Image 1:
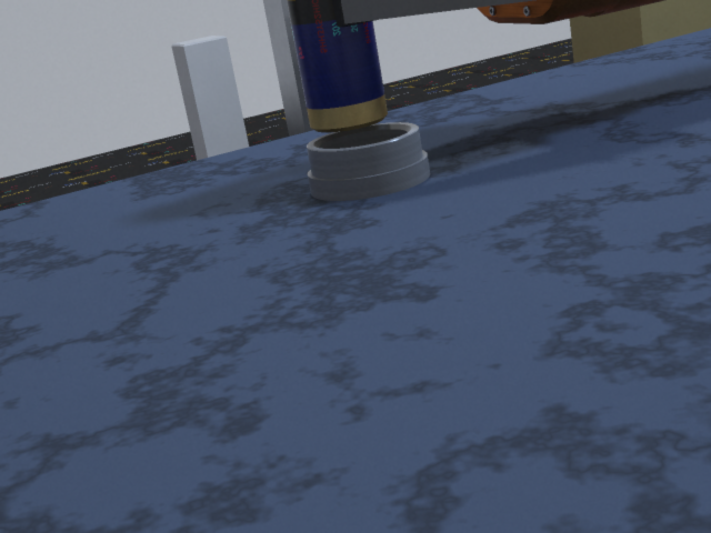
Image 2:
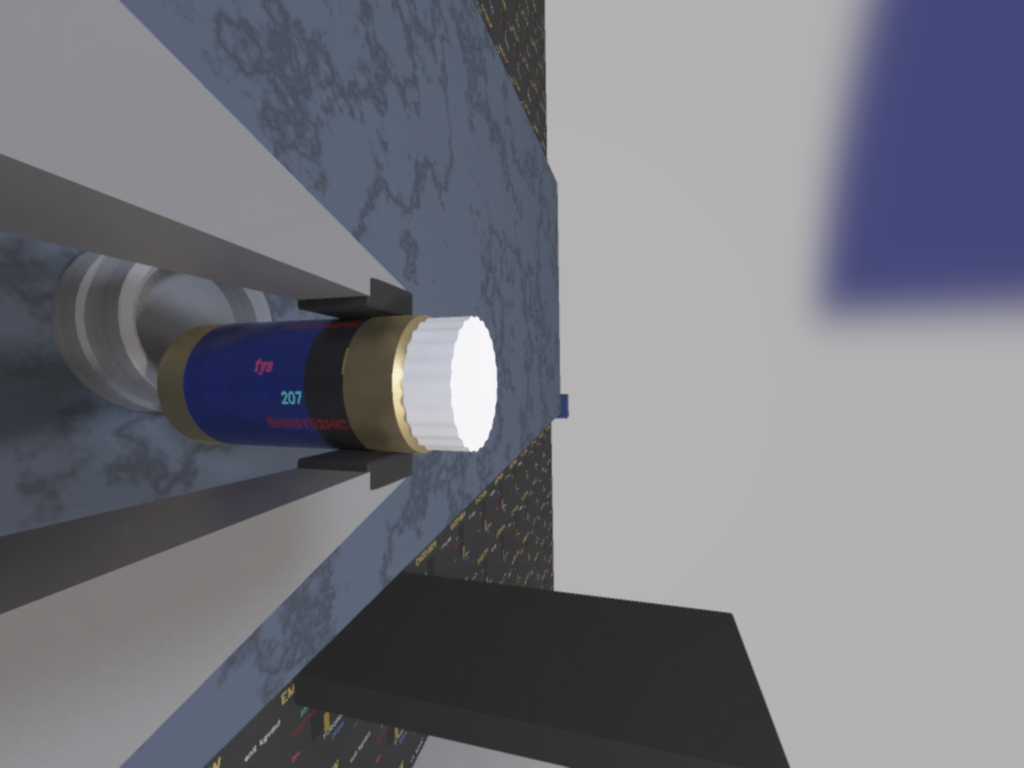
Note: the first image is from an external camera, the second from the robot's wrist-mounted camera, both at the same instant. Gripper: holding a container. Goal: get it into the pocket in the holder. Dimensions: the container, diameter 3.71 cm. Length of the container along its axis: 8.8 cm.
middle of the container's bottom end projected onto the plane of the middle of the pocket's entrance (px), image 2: (205, 384)
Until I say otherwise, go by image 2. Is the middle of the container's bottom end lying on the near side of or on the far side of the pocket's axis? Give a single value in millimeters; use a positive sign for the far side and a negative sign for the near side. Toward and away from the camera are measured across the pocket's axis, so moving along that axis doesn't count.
-3.2
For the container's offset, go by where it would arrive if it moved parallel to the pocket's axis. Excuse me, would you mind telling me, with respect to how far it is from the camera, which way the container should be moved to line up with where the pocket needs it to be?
Farther from the camera
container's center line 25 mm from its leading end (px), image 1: (340, 71)
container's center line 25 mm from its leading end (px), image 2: (279, 384)
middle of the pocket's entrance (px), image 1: (362, 135)
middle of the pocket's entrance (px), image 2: (210, 325)
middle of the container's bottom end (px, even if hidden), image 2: (213, 384)
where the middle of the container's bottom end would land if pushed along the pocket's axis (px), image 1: (350, 130)
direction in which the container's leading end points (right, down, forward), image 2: [-0.97, 0.00, 0.26]
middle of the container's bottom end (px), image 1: (349, 123)
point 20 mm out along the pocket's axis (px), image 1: (354, 92)
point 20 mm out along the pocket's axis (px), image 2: (260, 323)
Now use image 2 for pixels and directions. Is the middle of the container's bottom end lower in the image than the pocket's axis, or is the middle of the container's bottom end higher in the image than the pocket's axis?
lower
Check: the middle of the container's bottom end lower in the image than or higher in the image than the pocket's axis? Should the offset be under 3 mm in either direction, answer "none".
lower
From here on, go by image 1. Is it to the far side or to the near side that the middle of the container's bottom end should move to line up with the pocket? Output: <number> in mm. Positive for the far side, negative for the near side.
-18.2
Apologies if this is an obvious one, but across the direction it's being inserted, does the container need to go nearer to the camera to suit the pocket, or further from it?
nearer
